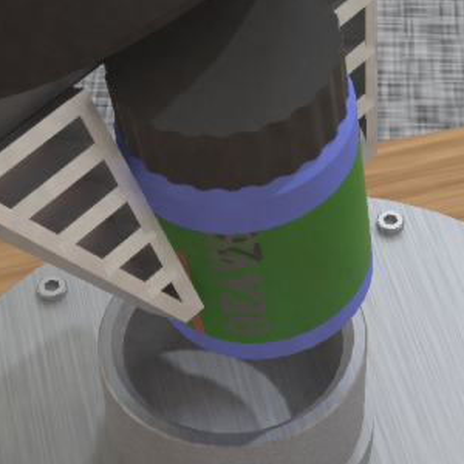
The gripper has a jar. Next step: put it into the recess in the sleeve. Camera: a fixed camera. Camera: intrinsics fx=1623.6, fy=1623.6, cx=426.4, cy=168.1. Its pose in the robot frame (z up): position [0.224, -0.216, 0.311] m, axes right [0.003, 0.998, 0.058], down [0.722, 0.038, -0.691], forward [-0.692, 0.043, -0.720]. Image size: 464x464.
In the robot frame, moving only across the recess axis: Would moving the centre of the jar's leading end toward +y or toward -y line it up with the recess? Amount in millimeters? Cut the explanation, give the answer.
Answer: -y, 6 mm
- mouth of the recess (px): x=233, y=335
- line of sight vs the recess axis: 38°
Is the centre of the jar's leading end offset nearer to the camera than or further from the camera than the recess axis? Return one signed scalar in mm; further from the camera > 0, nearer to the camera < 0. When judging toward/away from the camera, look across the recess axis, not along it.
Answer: 2
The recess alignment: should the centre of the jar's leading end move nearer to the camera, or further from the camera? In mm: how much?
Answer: nearer, 2 mm
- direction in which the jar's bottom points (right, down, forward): [0.04, 0.65, 0.76]
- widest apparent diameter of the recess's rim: 221 px
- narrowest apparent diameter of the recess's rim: 173 px
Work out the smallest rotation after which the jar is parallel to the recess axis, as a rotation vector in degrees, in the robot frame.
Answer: [-6, -3, 0]
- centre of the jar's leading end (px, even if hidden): x=266, y=275
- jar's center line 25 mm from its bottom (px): x=249, y=184
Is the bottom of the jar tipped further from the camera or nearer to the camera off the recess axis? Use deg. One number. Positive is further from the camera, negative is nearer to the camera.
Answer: 3
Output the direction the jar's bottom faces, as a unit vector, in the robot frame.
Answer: [-0.06, 0.10, -0.99]
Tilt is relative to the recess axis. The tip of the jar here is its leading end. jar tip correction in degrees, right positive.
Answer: -6
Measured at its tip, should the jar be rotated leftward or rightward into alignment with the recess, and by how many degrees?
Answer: Leftward, 6°
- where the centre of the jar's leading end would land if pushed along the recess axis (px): x=267, y=324
